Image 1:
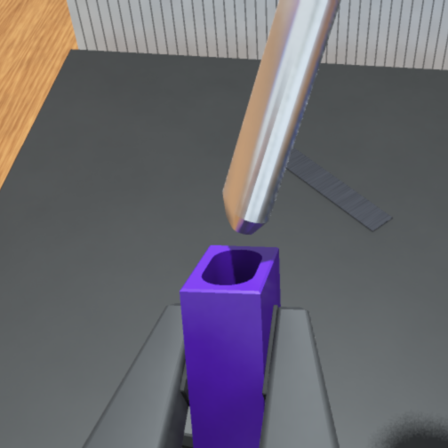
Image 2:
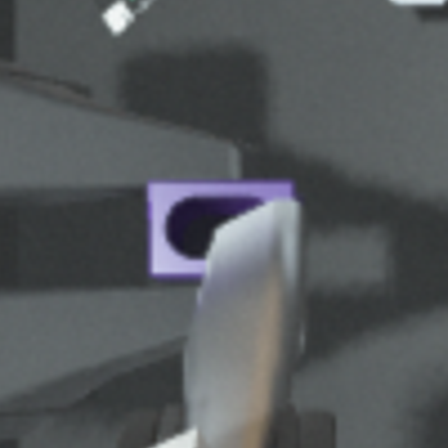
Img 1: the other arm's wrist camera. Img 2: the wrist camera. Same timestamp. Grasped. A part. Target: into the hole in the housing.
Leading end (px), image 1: (239, 223)
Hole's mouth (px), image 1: (232, 266)
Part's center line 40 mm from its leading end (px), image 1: (303, 18)
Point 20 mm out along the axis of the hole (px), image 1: (227, 162)
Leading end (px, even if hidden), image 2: (260, 227)
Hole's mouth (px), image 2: (221, 227)
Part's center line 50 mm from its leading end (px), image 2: (245, 339)
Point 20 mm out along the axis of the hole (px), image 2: (213, 217)
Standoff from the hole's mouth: 6 mm
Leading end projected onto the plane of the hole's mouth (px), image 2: (261, 230)
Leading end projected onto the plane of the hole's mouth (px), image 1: (241, 254)
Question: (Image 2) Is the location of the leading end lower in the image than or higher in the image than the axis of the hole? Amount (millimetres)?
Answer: 0 mm
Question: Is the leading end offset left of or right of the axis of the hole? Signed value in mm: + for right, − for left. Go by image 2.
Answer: 6
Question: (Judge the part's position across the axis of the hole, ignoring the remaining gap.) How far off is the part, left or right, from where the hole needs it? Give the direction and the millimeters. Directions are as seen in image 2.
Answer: 6 mm right
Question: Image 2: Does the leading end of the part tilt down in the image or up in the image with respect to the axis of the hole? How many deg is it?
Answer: Up, 19.0°
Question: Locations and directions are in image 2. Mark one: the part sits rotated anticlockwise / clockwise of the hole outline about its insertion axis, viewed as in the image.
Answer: anticlockwise
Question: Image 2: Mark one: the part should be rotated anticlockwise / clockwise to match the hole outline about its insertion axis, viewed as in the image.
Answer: clockwise
